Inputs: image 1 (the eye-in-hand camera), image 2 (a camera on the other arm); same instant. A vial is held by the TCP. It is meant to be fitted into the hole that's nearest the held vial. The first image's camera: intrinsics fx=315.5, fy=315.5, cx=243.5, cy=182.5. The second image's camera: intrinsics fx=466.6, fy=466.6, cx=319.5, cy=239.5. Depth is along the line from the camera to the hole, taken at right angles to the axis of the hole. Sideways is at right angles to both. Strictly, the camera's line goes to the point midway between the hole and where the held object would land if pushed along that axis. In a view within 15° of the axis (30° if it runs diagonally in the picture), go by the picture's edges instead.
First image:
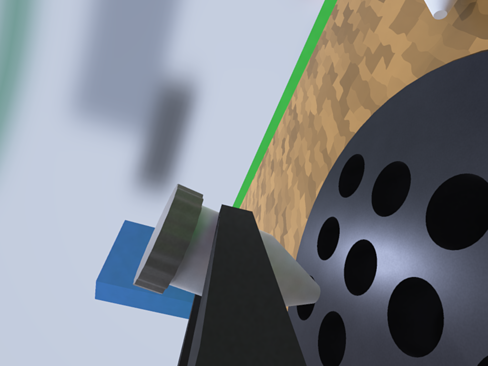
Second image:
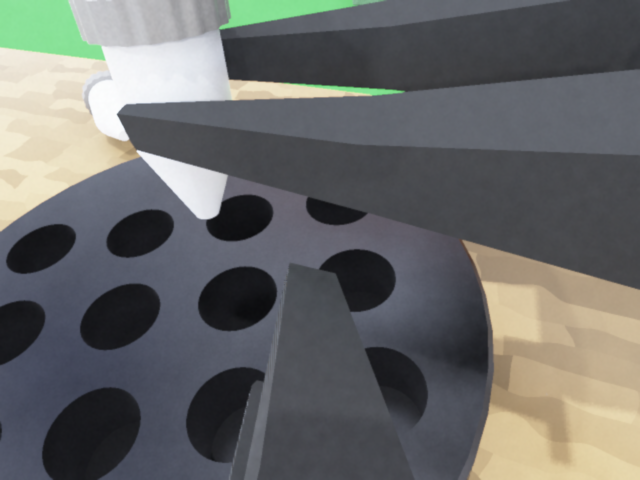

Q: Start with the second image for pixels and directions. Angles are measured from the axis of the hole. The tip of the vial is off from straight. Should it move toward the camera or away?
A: away
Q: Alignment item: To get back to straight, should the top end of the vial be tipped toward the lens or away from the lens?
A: The top end should be tipped 7.0° toward the lens.
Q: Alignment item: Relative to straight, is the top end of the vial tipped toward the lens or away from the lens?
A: The top end is tipped 7.0° away from the lens.
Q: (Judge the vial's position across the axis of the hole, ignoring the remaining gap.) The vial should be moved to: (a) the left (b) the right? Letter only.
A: a
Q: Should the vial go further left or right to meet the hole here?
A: left
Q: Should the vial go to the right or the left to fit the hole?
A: It should go to the left.
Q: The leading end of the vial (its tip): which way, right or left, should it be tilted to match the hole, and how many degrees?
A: Right, 5.7°
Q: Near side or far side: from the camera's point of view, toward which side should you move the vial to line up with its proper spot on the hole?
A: Far side
